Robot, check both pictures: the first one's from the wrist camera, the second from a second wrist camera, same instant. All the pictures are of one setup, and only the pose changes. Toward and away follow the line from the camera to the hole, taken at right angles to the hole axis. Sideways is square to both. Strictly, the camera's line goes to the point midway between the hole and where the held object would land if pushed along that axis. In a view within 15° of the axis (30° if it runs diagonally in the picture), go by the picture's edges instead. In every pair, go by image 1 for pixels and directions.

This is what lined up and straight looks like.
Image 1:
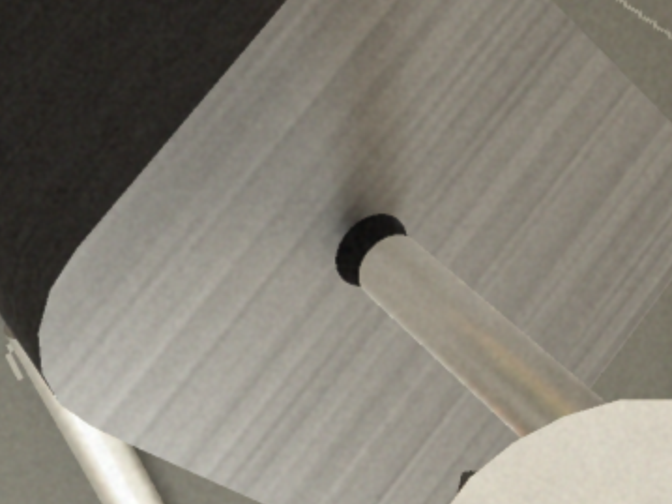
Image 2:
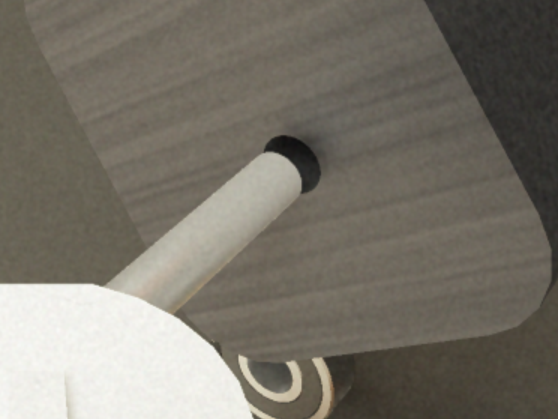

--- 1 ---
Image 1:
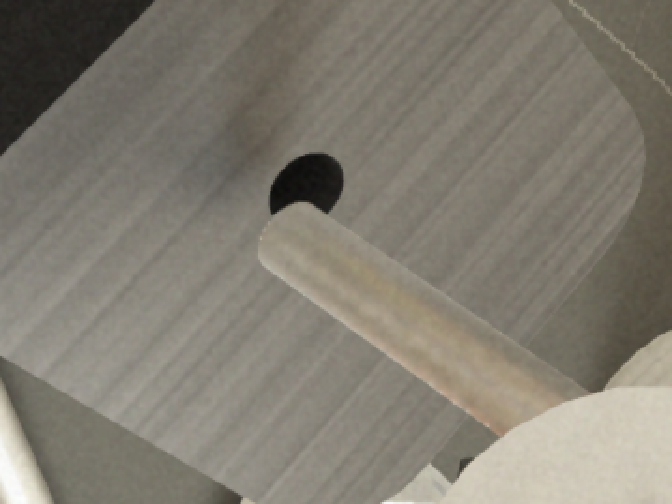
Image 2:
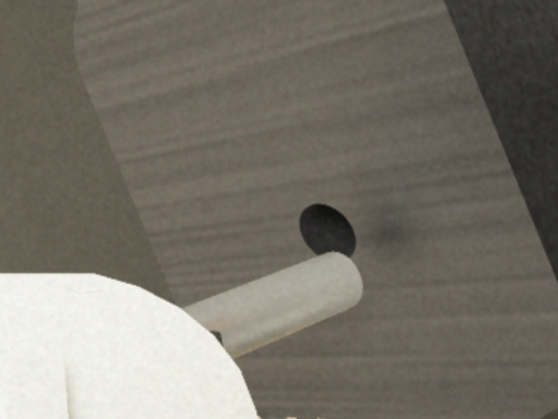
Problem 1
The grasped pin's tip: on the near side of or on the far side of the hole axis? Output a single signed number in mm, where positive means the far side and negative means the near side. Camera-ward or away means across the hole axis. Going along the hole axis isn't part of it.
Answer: -2.6

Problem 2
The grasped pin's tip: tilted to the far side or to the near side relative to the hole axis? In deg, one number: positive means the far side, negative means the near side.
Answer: -12

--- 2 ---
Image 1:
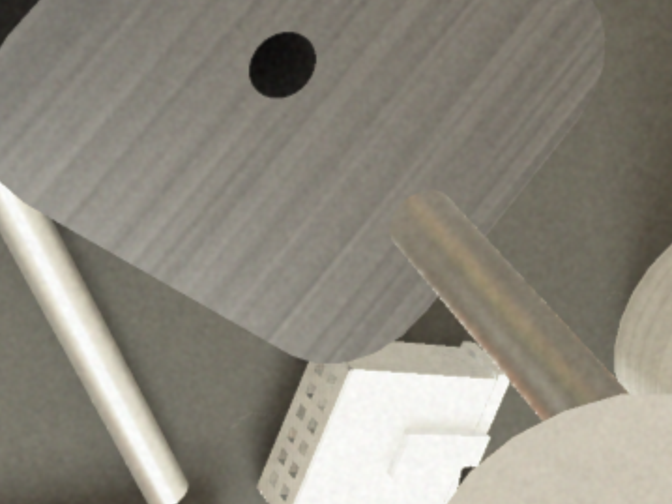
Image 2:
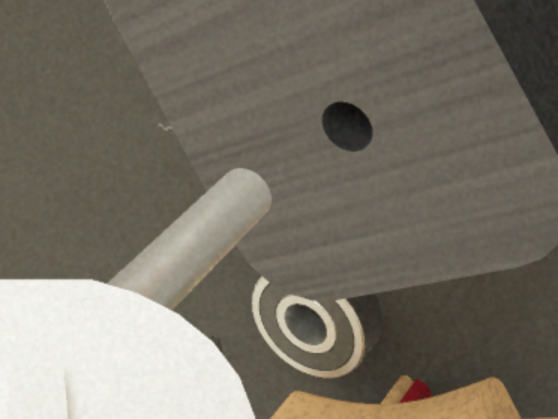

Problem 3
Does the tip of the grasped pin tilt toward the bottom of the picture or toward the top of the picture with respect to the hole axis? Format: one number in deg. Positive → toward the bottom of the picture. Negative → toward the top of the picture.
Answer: -6

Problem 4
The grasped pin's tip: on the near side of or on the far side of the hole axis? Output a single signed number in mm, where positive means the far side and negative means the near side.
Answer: +2.8

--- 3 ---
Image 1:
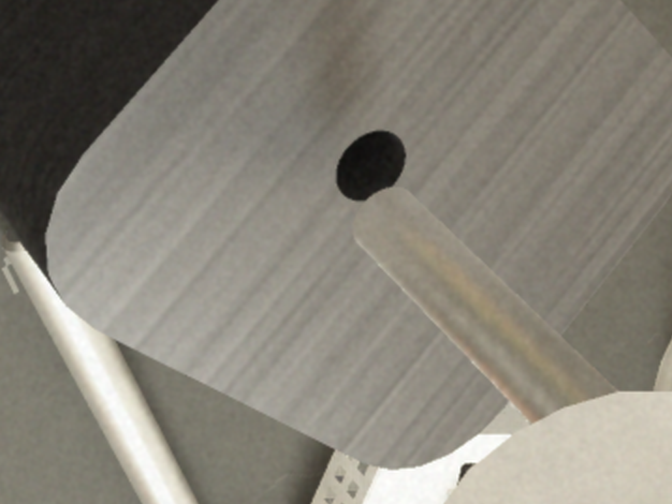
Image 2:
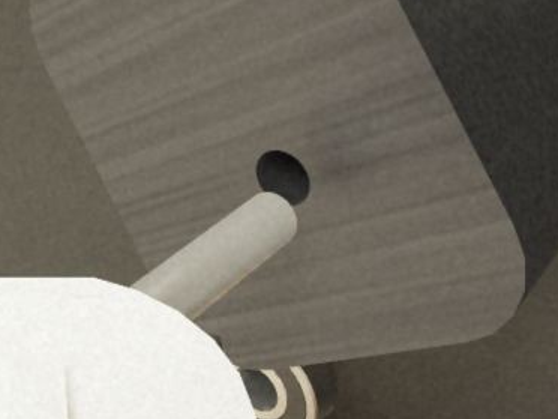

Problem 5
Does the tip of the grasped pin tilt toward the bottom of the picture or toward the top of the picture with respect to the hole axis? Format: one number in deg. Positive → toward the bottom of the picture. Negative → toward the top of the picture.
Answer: -2

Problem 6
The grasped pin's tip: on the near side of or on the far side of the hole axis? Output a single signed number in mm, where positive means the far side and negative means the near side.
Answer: -1.4

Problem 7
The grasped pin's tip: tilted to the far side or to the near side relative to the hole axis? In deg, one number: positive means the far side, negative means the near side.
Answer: -3

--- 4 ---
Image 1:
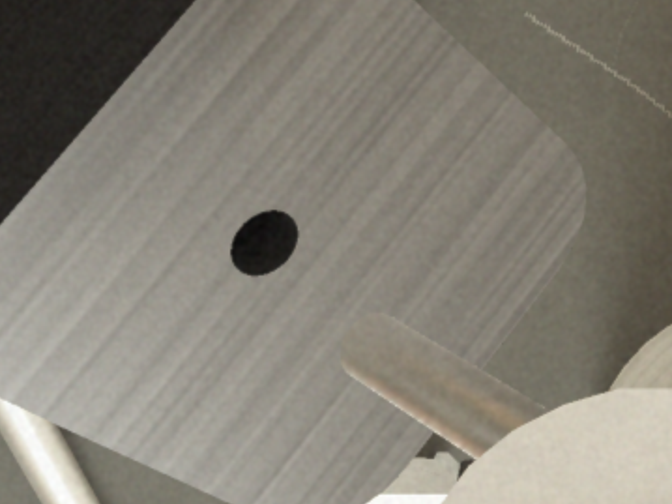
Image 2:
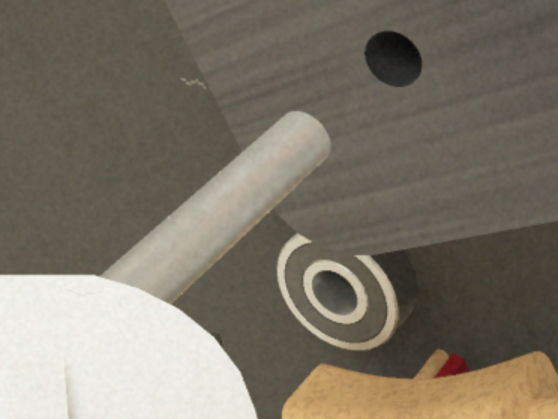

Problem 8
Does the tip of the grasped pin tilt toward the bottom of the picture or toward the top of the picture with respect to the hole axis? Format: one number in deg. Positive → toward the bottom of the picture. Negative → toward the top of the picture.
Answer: +7

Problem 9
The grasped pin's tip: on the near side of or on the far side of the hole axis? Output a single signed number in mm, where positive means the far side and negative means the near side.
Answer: -0.2
